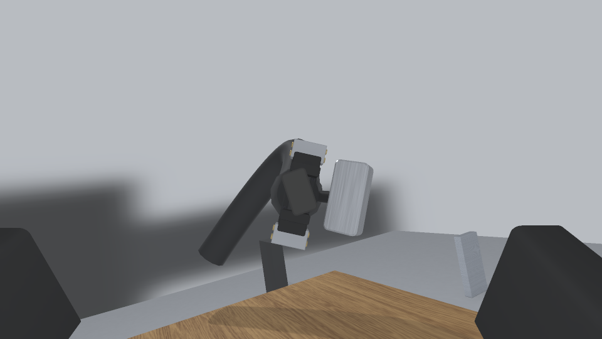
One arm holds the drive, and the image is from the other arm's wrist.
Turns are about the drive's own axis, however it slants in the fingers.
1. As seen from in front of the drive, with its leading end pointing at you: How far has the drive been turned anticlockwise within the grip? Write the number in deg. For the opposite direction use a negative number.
31
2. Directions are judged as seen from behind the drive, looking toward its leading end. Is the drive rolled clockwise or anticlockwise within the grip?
Clockwise
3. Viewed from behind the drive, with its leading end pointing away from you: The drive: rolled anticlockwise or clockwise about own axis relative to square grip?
Clockwise
